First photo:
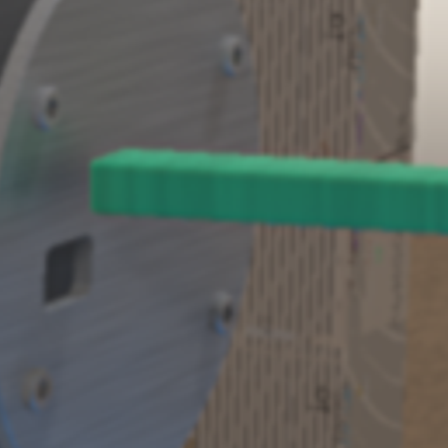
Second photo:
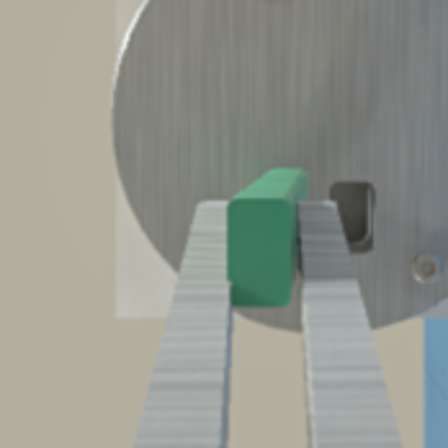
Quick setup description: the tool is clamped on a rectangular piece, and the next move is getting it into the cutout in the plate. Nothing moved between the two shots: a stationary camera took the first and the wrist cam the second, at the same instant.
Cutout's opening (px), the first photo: (68, 272)
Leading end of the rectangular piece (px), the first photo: (109, 181)
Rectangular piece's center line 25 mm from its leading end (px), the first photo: (274, 190)
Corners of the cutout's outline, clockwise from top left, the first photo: (45, 248), (93, 231), (91, 295), (42, 313)
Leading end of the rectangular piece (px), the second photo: (288, 201)
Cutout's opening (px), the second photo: (352, 218)
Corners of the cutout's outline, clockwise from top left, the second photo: (329, 181), (376, 181), (375, 254), (328, 254)
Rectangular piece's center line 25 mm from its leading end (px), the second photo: (282, 211)
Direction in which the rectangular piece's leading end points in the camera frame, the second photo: [0.04, 0.00, 1.00]
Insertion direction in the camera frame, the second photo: [-0.02, -0.04, 1.00]
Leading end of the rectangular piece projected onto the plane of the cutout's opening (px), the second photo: (287, 199)
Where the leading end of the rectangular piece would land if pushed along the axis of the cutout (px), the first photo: (83, 178)
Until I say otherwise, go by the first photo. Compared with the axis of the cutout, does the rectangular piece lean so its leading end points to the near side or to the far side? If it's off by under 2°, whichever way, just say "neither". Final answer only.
neither
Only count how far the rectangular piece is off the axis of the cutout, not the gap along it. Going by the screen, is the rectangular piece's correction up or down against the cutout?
The correction is down on the screen.
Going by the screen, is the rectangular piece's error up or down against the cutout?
The error is up on the screen.
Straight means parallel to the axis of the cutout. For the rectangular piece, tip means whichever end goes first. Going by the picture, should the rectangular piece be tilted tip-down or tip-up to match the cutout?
tip-up
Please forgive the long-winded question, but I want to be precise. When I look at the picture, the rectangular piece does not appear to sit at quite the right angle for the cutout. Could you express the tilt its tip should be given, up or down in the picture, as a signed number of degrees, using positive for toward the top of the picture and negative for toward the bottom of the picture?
+4°
